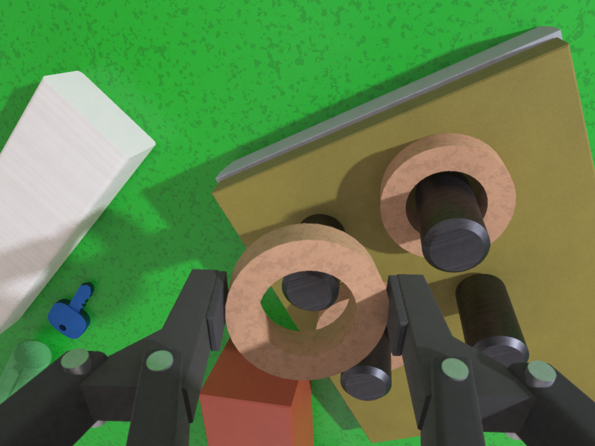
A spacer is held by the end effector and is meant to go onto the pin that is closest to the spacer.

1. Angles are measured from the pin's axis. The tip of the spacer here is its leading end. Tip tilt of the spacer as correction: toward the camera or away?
As correction, the tip should be tilted 12° toward the camera.
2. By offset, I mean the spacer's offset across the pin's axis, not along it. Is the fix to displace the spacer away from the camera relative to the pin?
Yes
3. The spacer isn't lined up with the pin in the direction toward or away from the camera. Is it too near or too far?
Too near
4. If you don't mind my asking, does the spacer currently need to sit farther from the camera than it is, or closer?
farther
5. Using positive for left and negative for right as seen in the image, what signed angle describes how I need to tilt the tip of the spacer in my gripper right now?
-10°
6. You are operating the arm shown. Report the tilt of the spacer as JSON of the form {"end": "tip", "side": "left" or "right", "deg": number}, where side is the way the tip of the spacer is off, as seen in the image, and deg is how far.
{"end": "tip", "side": "left", "deg": 10}
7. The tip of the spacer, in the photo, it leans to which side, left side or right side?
left
